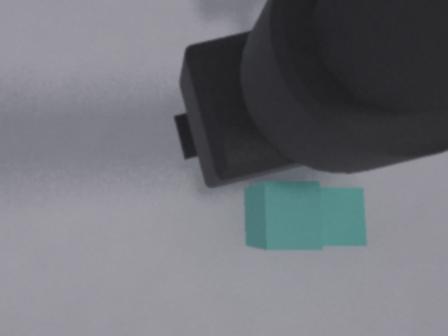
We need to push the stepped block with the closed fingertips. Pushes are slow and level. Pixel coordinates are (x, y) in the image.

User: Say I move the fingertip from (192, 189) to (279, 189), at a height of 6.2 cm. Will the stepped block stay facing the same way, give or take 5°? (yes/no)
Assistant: no
